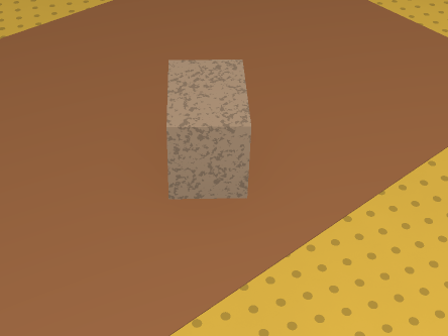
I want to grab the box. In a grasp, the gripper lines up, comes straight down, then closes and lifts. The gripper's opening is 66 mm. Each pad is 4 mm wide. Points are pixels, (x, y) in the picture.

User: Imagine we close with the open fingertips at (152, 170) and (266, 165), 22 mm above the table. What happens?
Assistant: It's held firmly, and lifts cleanly.
